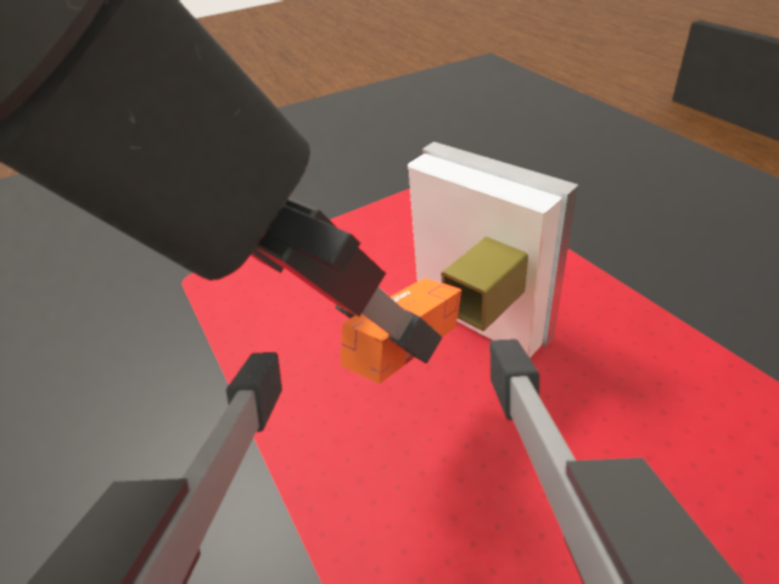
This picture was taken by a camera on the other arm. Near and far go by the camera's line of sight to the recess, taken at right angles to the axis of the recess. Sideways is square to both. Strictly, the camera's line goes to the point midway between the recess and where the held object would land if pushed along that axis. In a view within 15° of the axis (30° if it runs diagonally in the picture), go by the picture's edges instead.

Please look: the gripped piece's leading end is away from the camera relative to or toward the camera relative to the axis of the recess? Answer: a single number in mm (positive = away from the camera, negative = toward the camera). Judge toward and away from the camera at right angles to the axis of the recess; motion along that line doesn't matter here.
4.7
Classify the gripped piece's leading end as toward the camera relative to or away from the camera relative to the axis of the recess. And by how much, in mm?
4.7 mm away
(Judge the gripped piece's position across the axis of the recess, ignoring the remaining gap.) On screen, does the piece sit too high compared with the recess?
Yes
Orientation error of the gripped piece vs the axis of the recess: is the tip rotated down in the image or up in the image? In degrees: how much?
5° down
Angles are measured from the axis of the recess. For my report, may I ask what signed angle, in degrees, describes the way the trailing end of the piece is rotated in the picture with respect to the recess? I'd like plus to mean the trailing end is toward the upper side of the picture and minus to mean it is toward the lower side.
+5°
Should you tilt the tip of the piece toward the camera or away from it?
toward
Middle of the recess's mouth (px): x=462, y=301
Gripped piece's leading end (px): x=440, y=302
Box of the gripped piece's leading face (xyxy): [421, 277, 461, 327]
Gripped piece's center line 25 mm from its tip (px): x=415, y=318
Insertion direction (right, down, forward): [0.67, -0.53, 0.52]
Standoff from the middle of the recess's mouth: 8.1 mm
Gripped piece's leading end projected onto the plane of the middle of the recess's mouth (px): x=449, y=294
